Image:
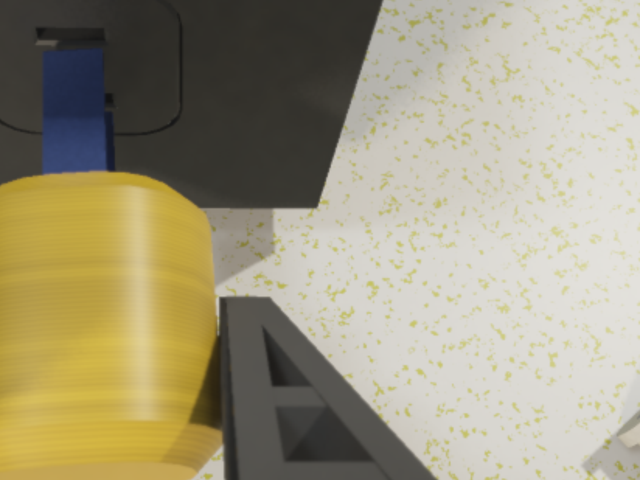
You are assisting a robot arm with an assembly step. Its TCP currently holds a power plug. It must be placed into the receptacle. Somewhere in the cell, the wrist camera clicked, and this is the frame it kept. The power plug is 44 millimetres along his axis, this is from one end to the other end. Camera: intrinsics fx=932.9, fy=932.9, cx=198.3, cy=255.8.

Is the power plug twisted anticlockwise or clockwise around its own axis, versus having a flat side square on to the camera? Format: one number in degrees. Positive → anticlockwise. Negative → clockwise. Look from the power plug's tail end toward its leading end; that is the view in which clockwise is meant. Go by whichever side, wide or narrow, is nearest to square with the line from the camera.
+6.1
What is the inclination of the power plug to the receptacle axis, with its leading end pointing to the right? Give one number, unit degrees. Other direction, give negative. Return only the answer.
-3.6
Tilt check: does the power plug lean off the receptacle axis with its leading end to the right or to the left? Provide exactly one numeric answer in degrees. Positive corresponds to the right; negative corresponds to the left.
-3.6
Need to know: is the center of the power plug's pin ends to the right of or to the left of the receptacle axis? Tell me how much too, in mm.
Right, 0.5 mm
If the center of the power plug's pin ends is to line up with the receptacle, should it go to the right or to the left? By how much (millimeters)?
Left, 0.5 mm
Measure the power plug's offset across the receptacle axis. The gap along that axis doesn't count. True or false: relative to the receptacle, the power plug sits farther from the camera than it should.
True
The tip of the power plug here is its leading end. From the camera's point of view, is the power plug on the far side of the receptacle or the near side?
The far side
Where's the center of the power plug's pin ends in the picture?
[80, 84]
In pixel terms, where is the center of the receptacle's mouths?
[76, 70]
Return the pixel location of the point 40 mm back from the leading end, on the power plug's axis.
[86, 439]
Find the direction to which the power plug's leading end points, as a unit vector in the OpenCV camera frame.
[-0.06, -0.92, 0.38]
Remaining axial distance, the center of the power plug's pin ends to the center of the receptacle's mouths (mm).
1.4 mm
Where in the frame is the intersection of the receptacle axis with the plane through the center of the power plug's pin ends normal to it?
[76, 81]
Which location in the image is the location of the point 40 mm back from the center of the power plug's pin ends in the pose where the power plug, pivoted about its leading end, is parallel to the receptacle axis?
[60, 440]
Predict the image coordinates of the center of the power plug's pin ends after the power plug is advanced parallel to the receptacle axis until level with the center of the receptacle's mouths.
[80, 73]
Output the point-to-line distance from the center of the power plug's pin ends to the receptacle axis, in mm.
0.8 mm
